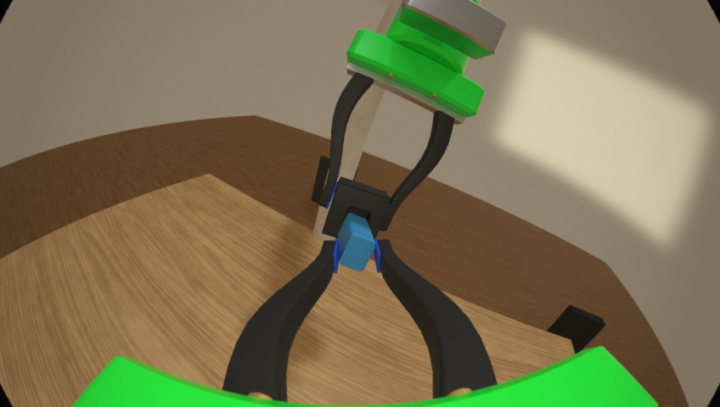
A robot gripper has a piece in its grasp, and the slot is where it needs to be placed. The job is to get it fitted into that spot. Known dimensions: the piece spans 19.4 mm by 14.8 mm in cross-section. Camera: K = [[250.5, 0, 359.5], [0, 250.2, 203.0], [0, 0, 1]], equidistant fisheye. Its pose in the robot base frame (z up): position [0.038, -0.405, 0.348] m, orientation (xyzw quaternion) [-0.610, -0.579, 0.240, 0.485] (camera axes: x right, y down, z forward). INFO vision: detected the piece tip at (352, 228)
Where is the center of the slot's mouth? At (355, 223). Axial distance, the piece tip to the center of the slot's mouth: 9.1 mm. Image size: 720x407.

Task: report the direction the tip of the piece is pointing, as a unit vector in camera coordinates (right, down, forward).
[-0.10, -0.25, 0.96]
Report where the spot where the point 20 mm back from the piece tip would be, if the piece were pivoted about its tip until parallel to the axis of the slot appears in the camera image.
(352, 238)
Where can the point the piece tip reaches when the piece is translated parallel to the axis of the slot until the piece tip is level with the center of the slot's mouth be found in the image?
(352, 224)
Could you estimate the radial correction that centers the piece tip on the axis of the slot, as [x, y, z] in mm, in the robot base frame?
[0.3, 2.0, 1.0]
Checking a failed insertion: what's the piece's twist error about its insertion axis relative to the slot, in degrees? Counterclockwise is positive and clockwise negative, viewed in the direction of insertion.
-5.8°
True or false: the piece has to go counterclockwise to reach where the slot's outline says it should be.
True.
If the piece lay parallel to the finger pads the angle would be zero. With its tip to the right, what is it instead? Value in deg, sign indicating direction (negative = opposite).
-4.3
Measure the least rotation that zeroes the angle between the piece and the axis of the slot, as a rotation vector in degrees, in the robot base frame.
[1, 0, -4]
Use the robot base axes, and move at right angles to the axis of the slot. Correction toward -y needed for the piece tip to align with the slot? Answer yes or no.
No
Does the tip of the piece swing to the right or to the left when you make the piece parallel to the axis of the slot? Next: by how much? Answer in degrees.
4.4° right
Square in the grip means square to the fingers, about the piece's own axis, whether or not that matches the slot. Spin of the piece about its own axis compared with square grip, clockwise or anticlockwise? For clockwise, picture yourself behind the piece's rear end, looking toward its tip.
Clockwise
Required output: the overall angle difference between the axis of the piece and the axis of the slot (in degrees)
4.6
